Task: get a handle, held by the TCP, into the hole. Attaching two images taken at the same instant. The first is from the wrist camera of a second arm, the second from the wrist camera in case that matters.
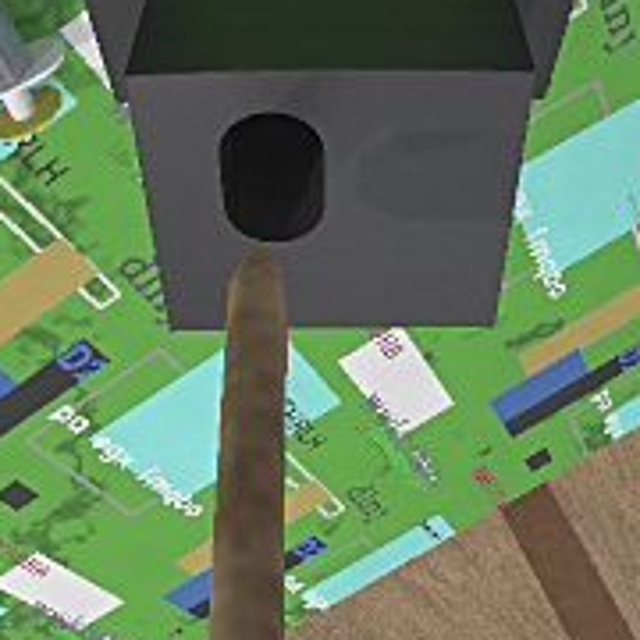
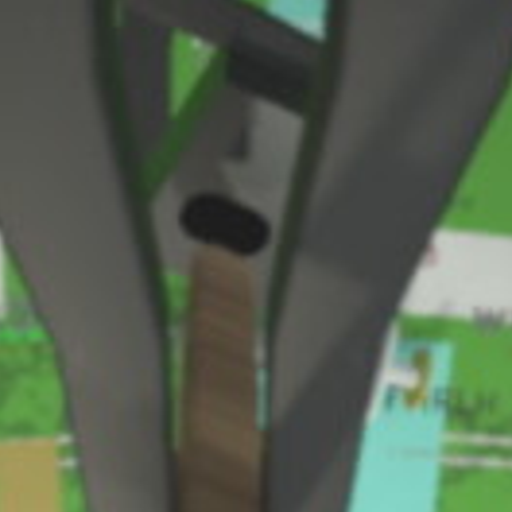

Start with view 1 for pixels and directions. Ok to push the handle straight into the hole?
Yes. It's lined up and straight, so push it straight in.
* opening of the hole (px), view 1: (272, 180)
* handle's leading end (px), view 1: (261, 275)
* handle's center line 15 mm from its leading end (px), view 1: (254, 435)
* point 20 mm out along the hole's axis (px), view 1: (263, 362)
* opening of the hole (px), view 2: (225, 225)
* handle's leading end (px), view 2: (222, 256)
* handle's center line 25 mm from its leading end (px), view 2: (221, 335)
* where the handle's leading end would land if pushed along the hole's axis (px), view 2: (223, 228)
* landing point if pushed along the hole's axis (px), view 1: (266, 181)
